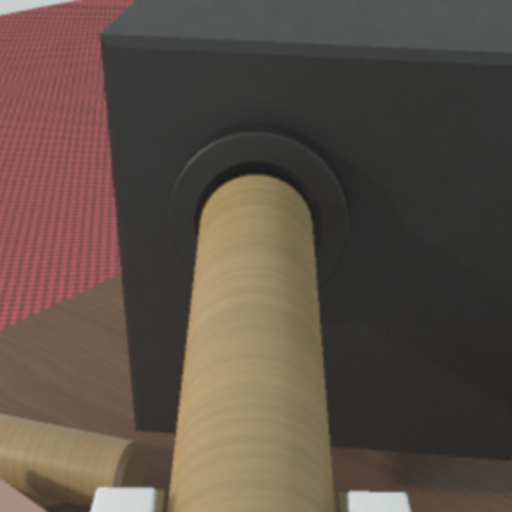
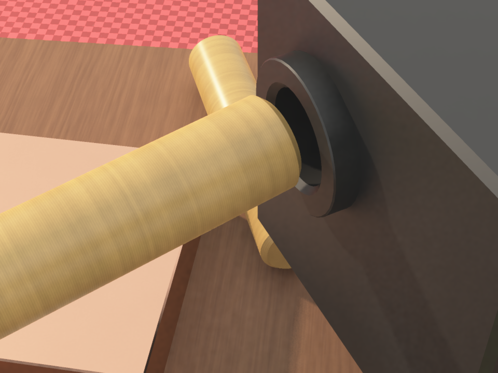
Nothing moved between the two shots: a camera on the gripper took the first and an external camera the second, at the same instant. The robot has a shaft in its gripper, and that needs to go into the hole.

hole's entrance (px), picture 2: (292, 139)
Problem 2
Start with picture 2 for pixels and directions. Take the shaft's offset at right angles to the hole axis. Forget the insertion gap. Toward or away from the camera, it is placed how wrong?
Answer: Too much toward the camera
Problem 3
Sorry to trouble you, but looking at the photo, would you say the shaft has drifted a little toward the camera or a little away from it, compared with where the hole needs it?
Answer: toward
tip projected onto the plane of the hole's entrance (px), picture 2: (292, 133)
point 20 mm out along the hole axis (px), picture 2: (219, 164)
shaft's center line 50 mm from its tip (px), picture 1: (254, 356)
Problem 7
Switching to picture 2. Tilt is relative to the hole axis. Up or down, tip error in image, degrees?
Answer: Up 7°
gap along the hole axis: 4 mm
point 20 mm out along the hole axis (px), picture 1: (247, 265)
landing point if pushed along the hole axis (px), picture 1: (258, 218)
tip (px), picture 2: (277, 138)
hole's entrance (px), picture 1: (257, 227)
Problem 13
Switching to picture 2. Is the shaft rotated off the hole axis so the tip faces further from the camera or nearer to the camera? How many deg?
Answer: further, 1°
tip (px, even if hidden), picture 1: (256, 226)
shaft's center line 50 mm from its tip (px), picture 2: (94, 229)
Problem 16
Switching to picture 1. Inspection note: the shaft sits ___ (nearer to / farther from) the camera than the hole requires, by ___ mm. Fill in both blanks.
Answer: Nearer to, 2 mm
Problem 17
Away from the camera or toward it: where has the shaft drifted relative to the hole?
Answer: Toward it
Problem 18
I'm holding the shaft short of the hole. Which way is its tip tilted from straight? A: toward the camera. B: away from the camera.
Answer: A
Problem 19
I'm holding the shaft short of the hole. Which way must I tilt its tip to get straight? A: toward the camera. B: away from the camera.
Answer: B
